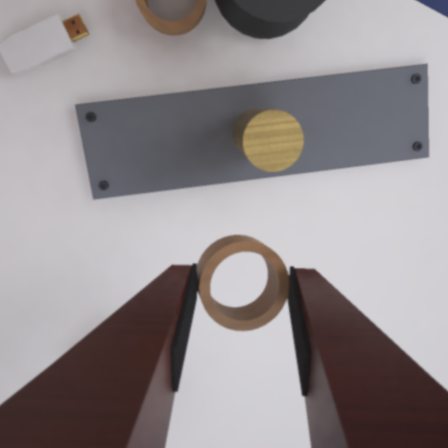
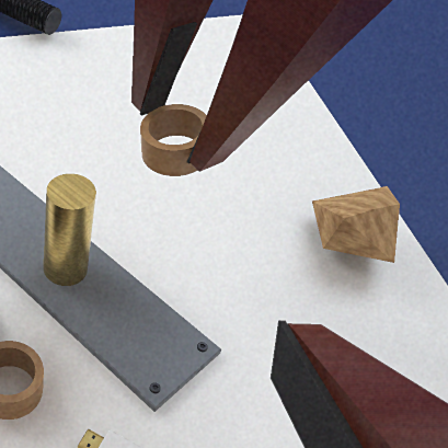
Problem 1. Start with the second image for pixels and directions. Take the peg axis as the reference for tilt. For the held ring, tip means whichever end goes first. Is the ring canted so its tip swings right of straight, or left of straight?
Right
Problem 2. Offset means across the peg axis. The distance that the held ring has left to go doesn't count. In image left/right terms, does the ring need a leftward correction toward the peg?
Yes
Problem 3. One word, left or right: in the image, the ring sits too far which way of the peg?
right
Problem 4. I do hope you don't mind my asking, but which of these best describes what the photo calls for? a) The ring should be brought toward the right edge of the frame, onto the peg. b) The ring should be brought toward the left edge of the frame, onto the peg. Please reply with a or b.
b
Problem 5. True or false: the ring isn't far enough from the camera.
False
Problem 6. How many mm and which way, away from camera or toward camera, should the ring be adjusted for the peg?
20.5 mm toward the camera.
